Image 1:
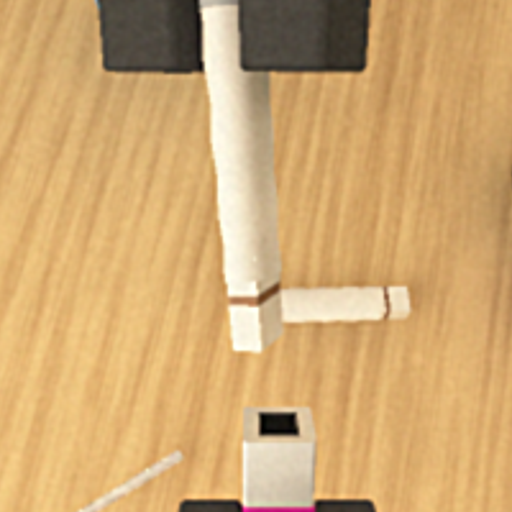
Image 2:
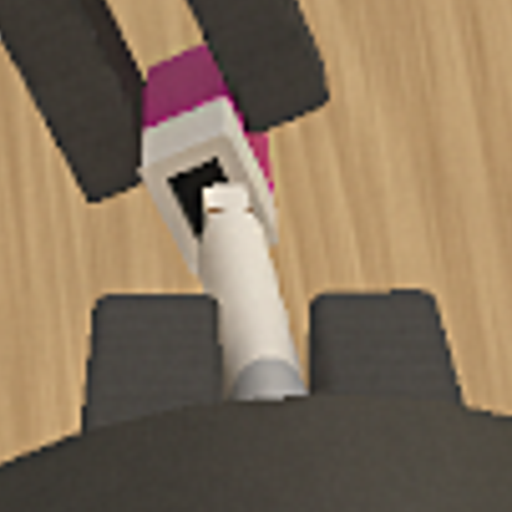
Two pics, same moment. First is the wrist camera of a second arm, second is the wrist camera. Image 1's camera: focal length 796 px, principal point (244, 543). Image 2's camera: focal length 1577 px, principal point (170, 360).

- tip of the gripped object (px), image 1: (258, 342)
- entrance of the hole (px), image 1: (278, 423)
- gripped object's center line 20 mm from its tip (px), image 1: (247, 191)
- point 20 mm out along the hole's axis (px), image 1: (281, 292)
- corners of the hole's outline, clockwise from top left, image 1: (260, 412), (294, 412), (297, 435), (261, 435)
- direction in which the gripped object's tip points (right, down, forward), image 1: [0.08, 0.85, 0.51]
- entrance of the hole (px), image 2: (210, 206)
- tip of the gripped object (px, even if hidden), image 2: (224, 221)
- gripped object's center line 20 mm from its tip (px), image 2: (243, 306)
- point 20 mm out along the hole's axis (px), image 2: (212, 291)
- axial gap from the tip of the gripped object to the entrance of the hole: 13.9 mm
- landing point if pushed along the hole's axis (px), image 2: (222, 166)
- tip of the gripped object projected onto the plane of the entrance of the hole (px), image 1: (258, 433)
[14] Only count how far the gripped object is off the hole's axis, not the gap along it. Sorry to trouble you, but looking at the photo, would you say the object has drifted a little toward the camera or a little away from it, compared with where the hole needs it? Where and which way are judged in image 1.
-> toward
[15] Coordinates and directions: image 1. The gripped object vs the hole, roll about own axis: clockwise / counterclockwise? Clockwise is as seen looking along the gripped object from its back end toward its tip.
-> clockwise
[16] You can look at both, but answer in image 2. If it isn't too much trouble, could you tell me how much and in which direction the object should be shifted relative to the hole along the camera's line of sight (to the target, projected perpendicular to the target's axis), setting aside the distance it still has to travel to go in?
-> 4.8 mm away from the camera
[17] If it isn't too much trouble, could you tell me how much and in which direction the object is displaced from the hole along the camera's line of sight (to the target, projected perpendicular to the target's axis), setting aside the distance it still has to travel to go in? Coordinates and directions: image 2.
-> 4.8 mm toward the camera
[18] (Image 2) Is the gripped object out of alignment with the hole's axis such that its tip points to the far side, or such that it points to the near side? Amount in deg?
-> far side, 3 deg
